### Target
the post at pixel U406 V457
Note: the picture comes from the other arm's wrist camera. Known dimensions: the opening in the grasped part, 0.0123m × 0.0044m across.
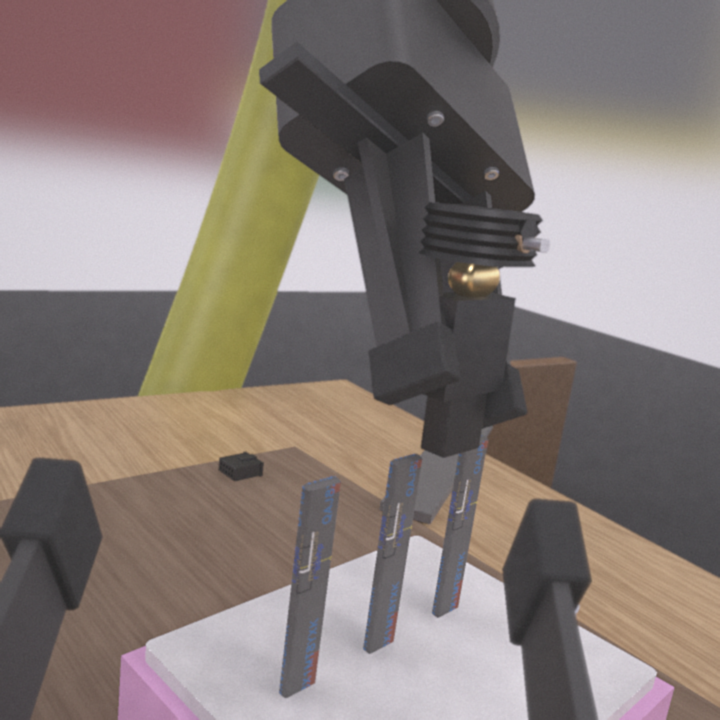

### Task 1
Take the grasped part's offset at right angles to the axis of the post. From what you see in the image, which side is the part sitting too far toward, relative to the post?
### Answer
The right

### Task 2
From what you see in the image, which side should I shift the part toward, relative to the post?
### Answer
The left

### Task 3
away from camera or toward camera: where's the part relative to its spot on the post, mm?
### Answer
away from camera, 3.3 mm

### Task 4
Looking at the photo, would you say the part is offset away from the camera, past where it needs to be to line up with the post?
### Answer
Yes
